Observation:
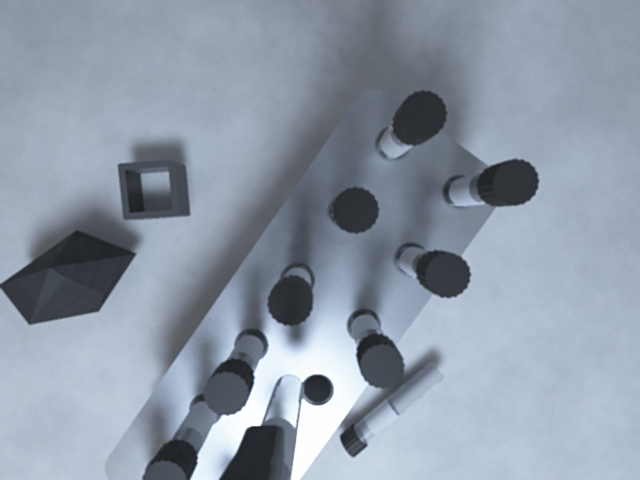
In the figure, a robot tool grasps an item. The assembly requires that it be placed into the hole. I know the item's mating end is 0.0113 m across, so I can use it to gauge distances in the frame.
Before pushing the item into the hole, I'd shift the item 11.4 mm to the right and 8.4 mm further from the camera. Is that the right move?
No. Swing the item's tail end 6° further from the camera, pivoting on its tip. Then make that move, and slide it straight in.
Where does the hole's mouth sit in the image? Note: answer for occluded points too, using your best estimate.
(317, 390)
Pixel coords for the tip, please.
(289, 388)
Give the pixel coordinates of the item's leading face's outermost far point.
(288, 401)
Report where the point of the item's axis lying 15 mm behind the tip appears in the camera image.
(284, 405)
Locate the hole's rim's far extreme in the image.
(316, 403)
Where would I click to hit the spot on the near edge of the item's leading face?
(290, 374)
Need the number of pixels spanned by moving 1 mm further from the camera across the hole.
2.2
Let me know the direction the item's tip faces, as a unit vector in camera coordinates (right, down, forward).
[0.01, 0.05, 1.00]
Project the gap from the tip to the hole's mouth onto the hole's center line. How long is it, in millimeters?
15.8 mm
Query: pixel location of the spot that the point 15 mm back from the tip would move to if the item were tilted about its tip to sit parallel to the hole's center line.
(285, 410)
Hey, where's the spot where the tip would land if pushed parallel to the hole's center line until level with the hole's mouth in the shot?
(292, 369)
